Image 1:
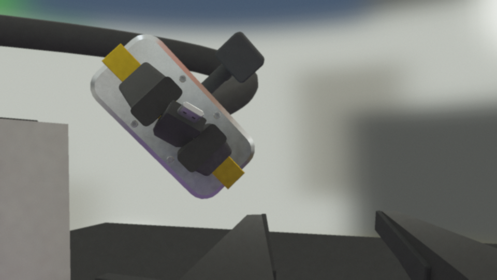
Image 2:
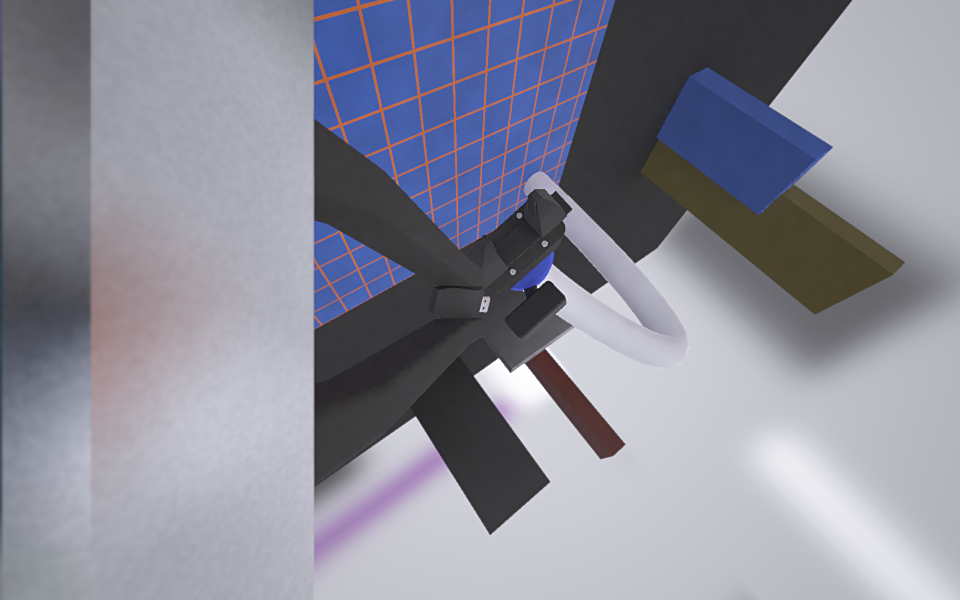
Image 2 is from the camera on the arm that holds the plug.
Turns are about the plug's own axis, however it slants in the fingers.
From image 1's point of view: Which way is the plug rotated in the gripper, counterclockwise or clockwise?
Counterclockwise
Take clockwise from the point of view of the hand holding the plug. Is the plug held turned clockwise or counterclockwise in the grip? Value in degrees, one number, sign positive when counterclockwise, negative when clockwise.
-17
